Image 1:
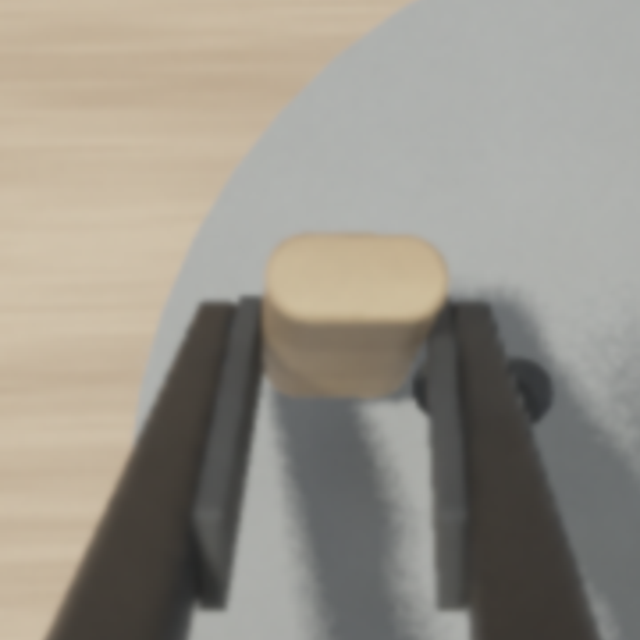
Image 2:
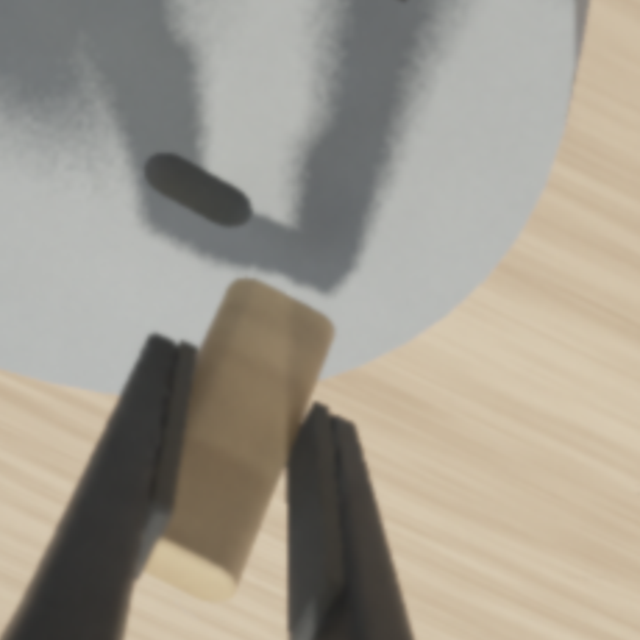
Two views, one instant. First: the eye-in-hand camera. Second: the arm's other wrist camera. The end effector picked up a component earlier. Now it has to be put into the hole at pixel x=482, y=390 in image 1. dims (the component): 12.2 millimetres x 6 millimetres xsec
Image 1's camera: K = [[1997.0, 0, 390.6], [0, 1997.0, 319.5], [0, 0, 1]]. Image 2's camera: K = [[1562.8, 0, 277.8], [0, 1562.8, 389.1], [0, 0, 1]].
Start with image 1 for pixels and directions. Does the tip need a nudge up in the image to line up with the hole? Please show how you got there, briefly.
Tip at (335, 361), hole at (482, 390)
Gap along the axis ≈ 9.3 mm
Pushed straight in, it lands at (335, 378)
Its miss has a component of 11.5 px up in the image
Scale that way ≈ 11.38 px/mm
Offset = 11.5 / 11.38 = 1.0 mm
Final answer: no

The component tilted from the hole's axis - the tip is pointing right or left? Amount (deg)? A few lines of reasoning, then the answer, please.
Tip at (335, 361)
30 mm back along its center line: (354, 287)
If it were straight, that would be at (338, 294)
The difference has a component of 16.0 px right
At about 14.79 px/mm, that's 16.0 / 14.79 = 1.1 mm
Its tail end leans asin(1.1 / 30) = 2° that way, so its tip points left
Final answer: 2° left

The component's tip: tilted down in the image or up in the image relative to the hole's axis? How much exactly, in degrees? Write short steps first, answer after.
Tip at (335, 361)
30 mm back along its center line: (354, 287)
If it were straight, that would be at (338, 294)
The difference has a component of 7.6 px up in the image
At about 14.53 px/mm, that's 7.6 / 14.53 = 0.5 mm
Its tail end leans asin(0.5 / 30) = 1° that way, so its tip points down in the image
Final answer: 1° down

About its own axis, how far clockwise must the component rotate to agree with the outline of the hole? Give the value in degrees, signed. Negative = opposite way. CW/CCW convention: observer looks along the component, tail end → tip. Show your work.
Across its tip, its midline runs from (262, 361) to (408, 362)
Matched to the hole, that would run from (262, 357) to (408, 366)
So it's rolled about 3° counterclockwise
Final answer: 3

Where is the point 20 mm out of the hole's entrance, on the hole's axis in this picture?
(503, 354)

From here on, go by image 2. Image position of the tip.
(281, 311)

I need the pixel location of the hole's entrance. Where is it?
(198, 190)

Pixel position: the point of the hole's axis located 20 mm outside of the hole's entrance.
(138, 322)

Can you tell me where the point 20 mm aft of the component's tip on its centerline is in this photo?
(220, 455)

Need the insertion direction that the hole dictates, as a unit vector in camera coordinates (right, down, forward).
[0.25, -0.72, 0.65]

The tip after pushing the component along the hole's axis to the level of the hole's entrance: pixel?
(303, 251)
